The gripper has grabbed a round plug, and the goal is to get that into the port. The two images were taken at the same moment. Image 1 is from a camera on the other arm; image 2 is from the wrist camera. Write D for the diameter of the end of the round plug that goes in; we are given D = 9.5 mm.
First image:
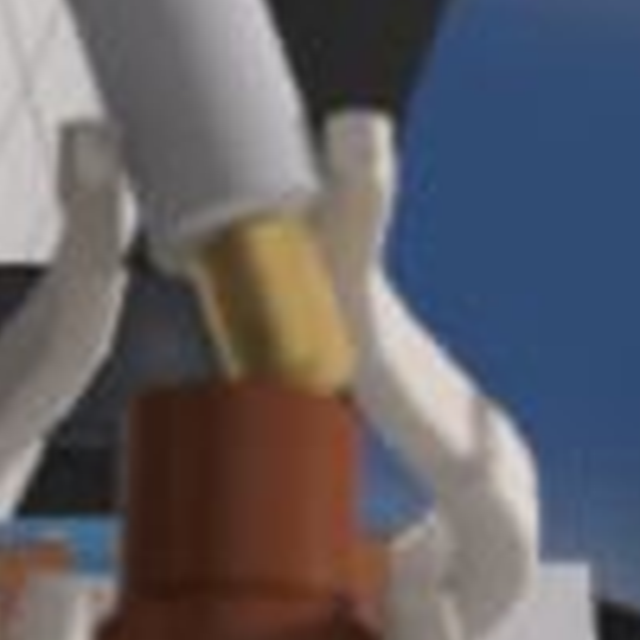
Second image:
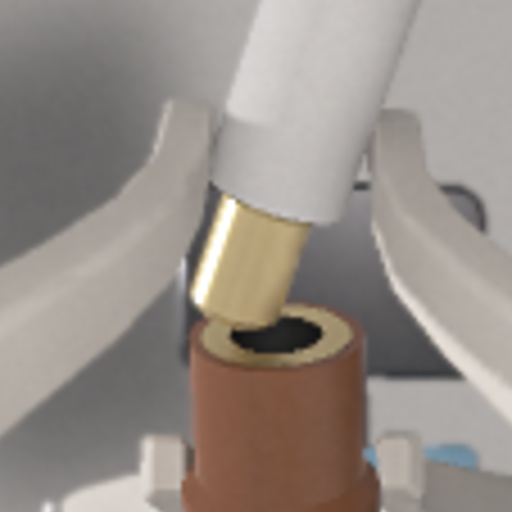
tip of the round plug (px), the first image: (302, 397)
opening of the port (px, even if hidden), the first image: (241, 422)
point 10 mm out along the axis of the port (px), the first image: (244, 300)
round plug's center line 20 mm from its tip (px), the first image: (220, 164)
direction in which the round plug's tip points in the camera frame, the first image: [0.31, 0.92, -0.23]
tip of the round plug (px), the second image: (230, 315)
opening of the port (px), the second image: (276, 334)
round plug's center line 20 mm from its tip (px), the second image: (293, 137)
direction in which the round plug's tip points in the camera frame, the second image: [-0.32, 0.92, 0.24]
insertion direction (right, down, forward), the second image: [0.02, 0.96, 0.29]
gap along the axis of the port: 2.4 mm
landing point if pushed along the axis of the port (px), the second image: (231, 337)
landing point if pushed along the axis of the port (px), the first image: (301, 426)

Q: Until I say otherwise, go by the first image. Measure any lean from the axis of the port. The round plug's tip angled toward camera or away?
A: away

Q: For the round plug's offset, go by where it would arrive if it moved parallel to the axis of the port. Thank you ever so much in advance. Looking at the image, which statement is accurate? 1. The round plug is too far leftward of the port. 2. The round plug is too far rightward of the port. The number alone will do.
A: 2

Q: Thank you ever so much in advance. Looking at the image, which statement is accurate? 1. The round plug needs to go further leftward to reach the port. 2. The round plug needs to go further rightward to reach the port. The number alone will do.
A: 1

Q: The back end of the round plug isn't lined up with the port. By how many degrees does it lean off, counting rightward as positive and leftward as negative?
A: -20°

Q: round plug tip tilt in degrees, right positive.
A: 20

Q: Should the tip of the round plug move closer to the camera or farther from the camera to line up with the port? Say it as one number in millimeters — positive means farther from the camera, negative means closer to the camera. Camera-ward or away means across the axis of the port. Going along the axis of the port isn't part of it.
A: -0.6

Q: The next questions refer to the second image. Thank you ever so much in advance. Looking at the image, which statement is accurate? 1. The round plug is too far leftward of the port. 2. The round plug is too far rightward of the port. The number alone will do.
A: 1
